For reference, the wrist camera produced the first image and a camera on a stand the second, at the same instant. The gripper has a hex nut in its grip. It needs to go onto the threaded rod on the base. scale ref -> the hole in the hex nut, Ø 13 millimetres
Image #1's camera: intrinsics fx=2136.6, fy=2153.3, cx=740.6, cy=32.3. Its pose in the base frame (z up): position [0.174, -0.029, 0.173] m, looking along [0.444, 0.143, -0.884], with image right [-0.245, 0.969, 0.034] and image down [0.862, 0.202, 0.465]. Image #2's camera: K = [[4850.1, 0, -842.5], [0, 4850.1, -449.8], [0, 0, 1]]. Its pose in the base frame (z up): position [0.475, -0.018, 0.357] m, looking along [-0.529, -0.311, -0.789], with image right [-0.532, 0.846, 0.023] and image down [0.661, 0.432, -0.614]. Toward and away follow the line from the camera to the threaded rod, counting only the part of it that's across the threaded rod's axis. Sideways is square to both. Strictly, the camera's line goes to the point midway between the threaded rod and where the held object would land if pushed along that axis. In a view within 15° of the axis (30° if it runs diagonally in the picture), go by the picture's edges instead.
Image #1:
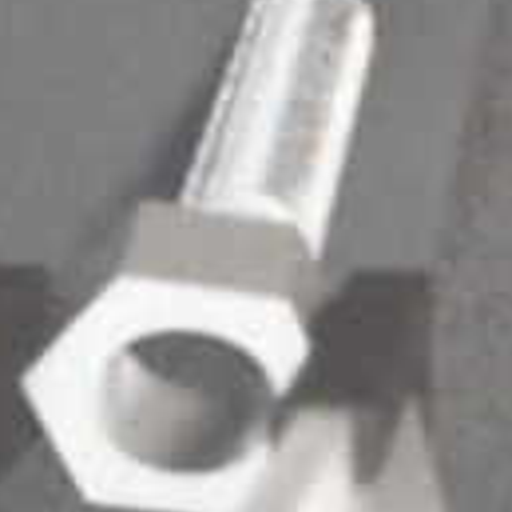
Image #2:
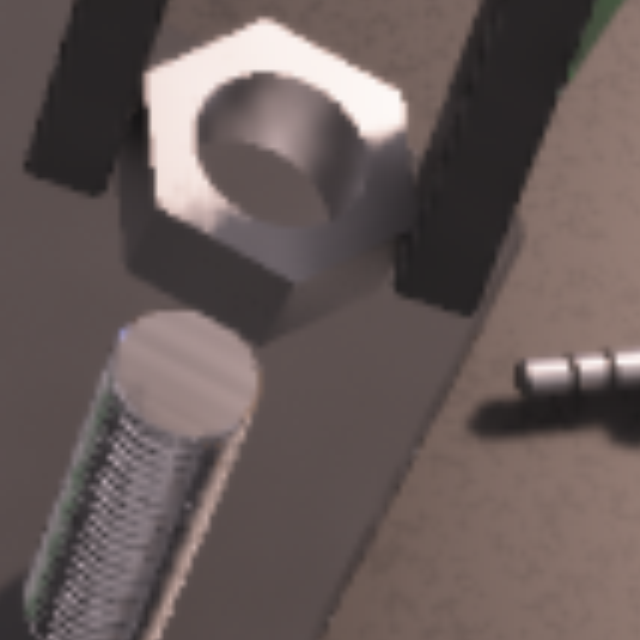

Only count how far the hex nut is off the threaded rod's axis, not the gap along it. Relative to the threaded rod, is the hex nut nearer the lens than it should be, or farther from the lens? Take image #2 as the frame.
Farther
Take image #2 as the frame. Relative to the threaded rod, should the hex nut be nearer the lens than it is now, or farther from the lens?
Nearer
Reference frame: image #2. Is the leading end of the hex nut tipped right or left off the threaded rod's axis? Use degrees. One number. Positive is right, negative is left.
-3.6
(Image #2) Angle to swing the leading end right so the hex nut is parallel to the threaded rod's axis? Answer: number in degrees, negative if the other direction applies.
+3.6
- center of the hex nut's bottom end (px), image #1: (203, 317)
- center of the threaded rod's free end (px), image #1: (240, 258)
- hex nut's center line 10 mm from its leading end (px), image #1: (185, 401)
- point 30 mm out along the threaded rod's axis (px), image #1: (165, 502)
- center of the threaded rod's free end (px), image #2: (186, 371)
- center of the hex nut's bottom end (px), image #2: (244, 216)
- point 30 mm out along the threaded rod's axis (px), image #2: (265, 172)
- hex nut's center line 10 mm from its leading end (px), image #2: (279, 150)
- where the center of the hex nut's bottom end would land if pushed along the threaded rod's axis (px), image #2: (204, 317)
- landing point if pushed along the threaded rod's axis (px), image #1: (239, 204)
